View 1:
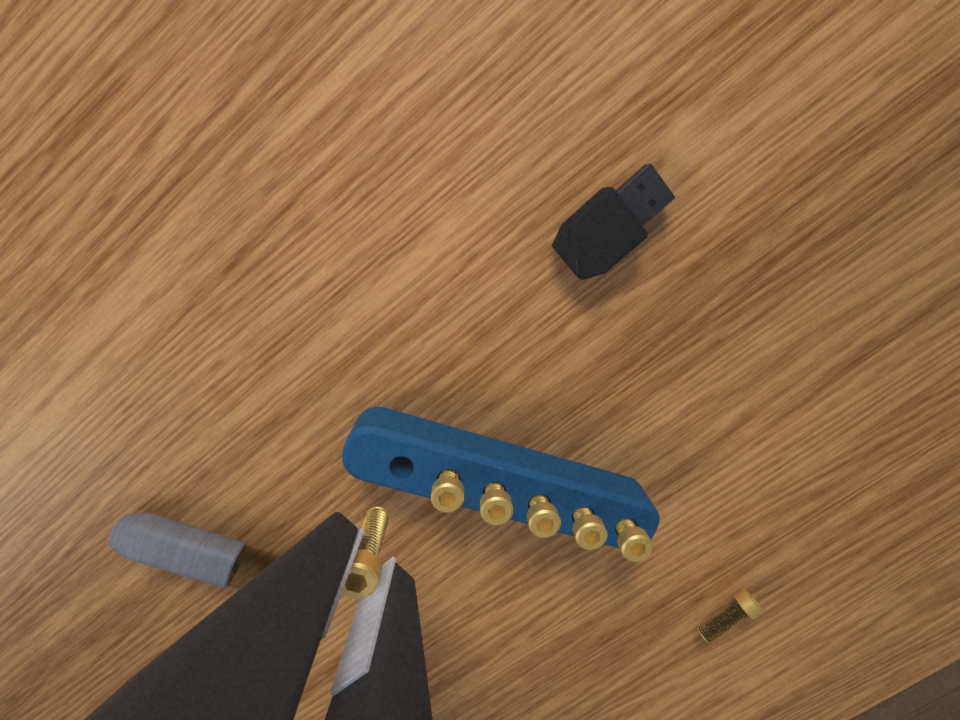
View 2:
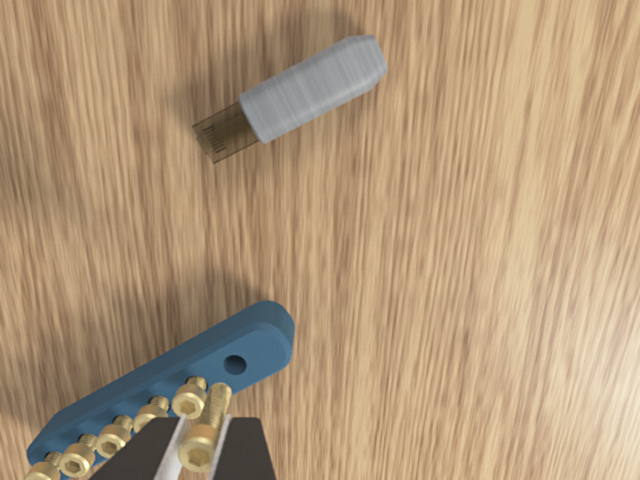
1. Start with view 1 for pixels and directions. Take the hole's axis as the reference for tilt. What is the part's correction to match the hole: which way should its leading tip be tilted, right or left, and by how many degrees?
Left, 2 degrees
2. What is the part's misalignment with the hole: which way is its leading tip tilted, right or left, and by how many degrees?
Right, 2 degrees
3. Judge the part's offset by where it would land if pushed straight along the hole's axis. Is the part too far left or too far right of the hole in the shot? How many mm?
Left, 2.7 mm
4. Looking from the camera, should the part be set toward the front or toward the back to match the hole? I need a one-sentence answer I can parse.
It should be set toward the front.
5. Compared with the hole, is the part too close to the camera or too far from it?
Too far
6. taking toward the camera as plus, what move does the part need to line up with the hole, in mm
+4.1 mm
